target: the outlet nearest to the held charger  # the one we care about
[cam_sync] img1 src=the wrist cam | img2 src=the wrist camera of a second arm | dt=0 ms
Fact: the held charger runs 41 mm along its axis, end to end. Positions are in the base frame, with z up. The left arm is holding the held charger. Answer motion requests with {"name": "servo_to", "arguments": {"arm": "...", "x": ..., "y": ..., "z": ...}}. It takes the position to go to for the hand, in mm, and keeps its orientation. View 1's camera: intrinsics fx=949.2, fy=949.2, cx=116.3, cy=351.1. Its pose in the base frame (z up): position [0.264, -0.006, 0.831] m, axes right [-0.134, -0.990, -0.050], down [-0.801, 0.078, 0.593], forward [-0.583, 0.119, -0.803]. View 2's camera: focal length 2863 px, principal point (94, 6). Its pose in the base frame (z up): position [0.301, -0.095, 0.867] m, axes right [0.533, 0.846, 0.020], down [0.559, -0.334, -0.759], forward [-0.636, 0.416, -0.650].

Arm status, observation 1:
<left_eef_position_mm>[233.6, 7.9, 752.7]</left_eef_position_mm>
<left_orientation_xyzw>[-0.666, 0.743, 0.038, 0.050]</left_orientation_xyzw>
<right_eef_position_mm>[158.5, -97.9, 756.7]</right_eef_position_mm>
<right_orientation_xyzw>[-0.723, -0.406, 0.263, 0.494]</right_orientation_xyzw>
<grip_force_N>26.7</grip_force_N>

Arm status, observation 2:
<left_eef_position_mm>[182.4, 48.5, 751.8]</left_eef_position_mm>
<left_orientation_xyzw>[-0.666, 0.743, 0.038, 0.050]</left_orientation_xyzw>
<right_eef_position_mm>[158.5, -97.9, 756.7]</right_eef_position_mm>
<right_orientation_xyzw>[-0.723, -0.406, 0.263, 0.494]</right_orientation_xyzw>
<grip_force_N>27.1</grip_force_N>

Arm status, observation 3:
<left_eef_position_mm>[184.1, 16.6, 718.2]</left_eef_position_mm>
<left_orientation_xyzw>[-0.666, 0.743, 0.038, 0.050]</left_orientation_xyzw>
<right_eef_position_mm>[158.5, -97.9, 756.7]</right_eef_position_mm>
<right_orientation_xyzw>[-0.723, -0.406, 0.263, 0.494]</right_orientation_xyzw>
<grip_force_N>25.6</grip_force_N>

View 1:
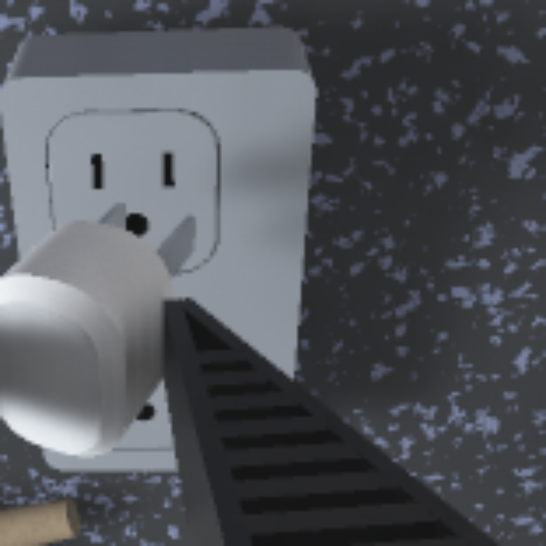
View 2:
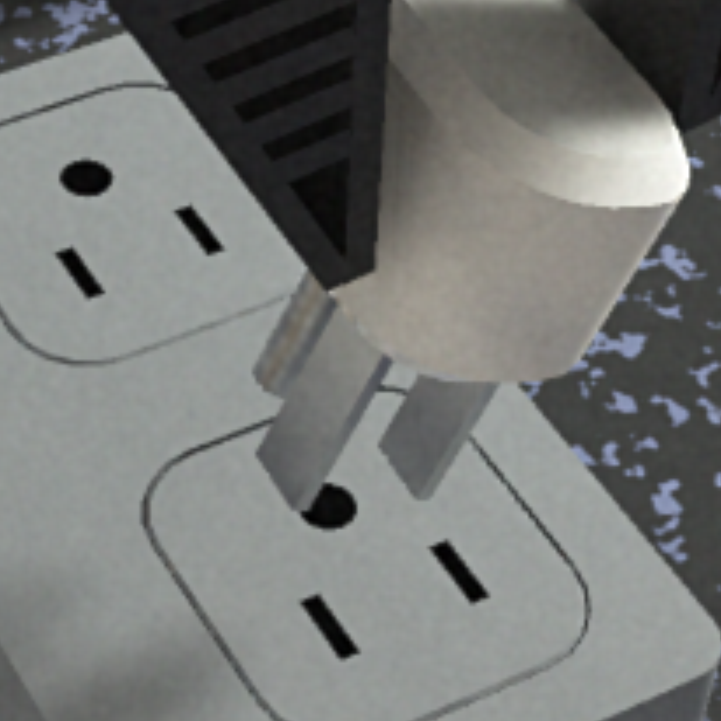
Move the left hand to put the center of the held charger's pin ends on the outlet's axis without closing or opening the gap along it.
{"name": "servo_to", "arguments": {"arm": "left", "x": 187.9, "y": 20.5, "z": 718.2}}
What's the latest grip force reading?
25.6 N
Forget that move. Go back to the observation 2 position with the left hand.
{"name": "servo_to", "arguments": {"arm": "left", "x": 182.4, "y": 48.5, "z": 751.8}}
